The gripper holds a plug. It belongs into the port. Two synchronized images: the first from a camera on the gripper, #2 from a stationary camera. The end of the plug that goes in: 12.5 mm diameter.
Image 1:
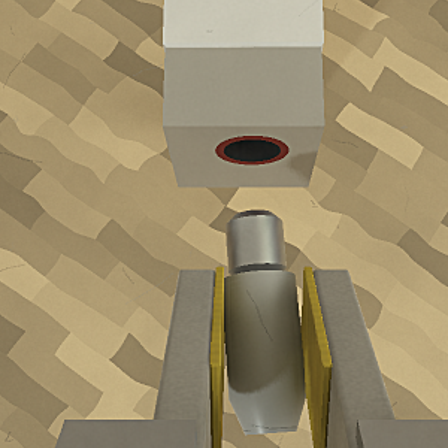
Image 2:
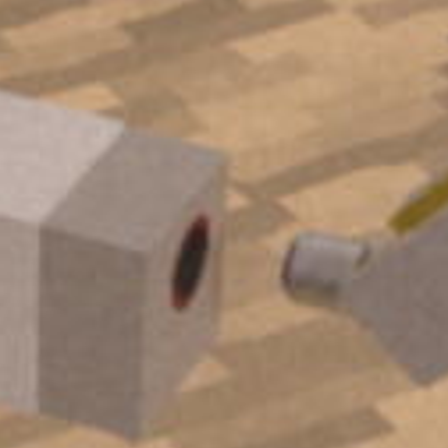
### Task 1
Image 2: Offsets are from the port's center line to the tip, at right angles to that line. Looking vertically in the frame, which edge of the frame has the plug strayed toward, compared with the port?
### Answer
The top edge
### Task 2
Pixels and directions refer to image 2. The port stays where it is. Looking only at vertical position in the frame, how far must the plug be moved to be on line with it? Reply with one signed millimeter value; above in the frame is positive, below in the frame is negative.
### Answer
-3.9 mm
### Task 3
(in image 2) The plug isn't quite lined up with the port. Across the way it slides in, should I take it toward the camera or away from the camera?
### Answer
away
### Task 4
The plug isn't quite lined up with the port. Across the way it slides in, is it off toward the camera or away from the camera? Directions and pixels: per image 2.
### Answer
toward
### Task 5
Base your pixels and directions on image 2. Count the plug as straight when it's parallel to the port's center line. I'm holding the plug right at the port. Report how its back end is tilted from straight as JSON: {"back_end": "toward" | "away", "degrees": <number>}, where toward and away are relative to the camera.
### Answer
{"back_end": "away", "degrees": 3}
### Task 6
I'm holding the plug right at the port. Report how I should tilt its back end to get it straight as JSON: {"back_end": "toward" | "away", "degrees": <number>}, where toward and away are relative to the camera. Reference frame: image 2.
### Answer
{"back_end": "toward", "degrees": 3}
